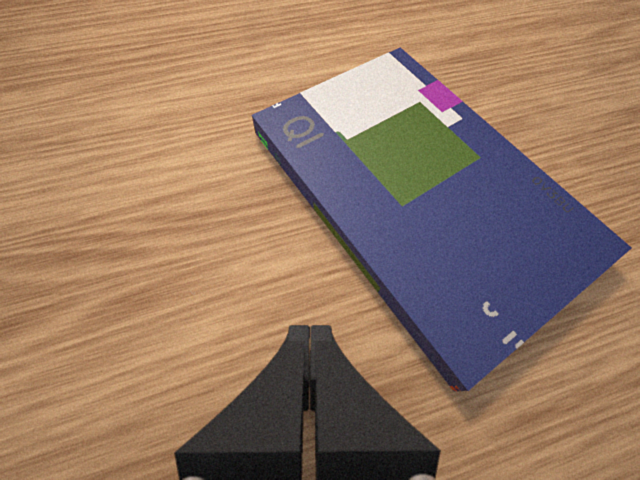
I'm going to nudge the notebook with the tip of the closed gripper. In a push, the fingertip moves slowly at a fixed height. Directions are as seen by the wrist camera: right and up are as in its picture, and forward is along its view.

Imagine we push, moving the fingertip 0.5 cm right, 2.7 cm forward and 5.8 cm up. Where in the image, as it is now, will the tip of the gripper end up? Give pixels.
[324, 178]

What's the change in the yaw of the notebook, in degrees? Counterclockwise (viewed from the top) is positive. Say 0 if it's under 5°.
-14

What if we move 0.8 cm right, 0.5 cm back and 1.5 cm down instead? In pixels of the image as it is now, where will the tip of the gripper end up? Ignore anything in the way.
[334, 392]
